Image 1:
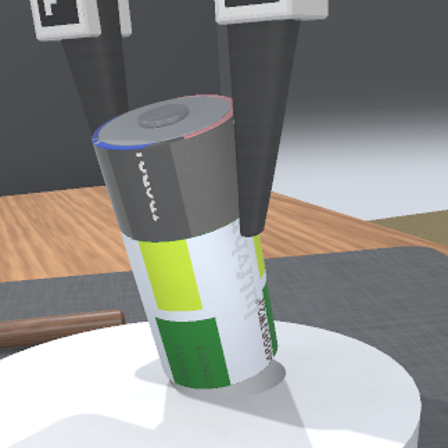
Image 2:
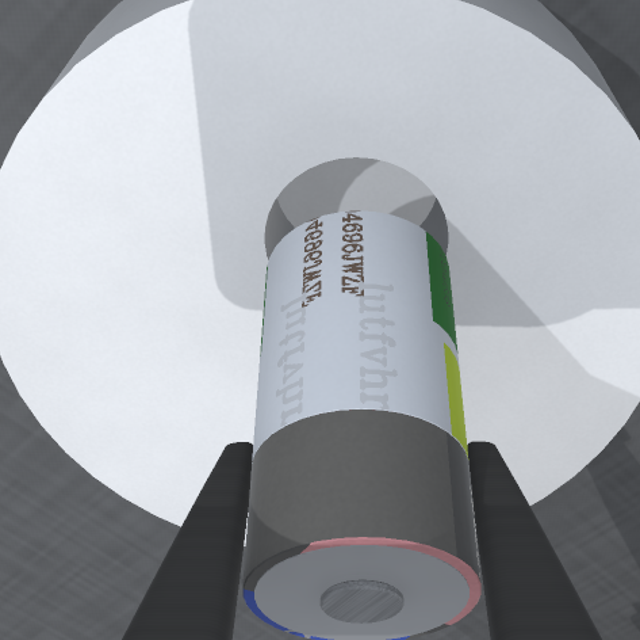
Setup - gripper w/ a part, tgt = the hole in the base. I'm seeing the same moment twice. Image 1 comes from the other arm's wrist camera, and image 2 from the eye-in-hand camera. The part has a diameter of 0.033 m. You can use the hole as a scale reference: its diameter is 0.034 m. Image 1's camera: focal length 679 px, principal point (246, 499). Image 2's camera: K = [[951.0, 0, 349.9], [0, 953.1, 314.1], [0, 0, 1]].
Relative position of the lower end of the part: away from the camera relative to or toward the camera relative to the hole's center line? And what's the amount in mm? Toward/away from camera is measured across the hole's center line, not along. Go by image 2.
away, 3.2 mm
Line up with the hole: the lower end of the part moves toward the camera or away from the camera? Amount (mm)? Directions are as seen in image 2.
toward, 3.2 mm
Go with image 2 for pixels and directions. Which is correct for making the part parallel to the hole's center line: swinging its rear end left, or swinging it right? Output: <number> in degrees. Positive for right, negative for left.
0
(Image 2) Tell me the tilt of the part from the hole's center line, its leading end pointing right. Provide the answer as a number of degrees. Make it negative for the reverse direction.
0
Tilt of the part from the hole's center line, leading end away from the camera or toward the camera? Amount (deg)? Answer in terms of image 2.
toward, 14°
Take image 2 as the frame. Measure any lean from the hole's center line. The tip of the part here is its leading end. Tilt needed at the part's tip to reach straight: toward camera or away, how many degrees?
Away, 14°
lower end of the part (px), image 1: (220, 354)
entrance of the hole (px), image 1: (227, 374)
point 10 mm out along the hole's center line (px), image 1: (225, 341)
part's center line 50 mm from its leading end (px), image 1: (176, 170)
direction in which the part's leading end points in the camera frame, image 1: [0.17, 0.70, 0.69]
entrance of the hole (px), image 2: (356, 241)
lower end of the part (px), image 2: (357, 277)
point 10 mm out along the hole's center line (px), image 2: (356, 270)
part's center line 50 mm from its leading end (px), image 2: (361, 526)
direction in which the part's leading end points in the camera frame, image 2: [0.00, -0.75, 0.66]
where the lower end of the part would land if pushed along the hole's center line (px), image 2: (357, 256)
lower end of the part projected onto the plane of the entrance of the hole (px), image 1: (221, 378)
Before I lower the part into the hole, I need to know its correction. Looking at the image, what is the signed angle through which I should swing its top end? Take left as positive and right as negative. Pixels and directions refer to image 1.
-8°
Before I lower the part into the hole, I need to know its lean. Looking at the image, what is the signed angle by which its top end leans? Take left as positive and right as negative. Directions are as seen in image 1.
8°
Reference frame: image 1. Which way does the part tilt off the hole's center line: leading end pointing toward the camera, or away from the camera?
away
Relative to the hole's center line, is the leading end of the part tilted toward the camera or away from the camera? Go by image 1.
away
